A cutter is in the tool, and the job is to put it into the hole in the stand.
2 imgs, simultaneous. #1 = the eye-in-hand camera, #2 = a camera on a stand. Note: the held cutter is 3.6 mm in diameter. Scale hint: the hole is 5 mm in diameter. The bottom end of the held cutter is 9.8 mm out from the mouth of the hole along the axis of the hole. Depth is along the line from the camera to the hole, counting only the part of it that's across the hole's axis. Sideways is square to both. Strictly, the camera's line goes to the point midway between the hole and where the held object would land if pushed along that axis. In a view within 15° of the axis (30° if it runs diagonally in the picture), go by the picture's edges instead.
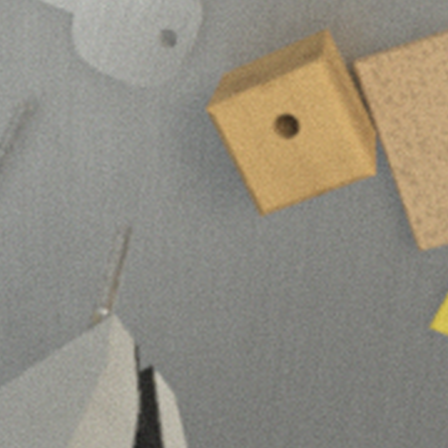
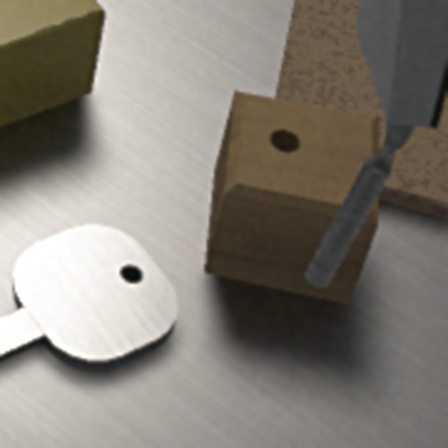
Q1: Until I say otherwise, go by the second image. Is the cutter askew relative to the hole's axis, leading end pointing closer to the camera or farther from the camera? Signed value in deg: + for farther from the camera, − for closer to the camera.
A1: -3.9

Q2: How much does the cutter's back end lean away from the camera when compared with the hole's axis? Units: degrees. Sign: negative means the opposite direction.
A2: 3.9

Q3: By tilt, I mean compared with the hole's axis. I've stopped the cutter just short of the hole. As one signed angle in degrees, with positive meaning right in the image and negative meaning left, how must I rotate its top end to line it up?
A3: -6.0°

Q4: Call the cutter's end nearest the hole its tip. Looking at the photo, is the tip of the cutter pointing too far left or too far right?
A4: It's pointing too far left.

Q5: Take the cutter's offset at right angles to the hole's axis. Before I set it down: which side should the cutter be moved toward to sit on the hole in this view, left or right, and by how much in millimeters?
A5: Left, 10.6 millimeters

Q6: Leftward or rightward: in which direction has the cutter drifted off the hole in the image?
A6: Rightward

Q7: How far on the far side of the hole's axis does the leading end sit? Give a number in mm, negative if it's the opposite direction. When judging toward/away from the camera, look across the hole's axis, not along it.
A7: -32.8

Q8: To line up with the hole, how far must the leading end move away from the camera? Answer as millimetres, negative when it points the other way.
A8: 32.8
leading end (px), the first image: x=124, y=232
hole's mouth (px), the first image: x=286, y=126
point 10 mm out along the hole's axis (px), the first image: x=281, y=145
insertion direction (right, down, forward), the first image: [0.26, -0.38, 0.89]
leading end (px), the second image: x=316, y=279
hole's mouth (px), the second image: x=285, y=141
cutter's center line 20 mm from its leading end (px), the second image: x=361, y=196
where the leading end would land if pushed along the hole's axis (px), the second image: x=304, y=316
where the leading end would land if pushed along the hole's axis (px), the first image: x=136, y=210

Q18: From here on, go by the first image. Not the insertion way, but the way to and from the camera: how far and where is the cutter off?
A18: 28.1 mm too far from the camera

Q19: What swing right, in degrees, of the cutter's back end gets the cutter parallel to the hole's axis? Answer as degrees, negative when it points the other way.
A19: -6.7
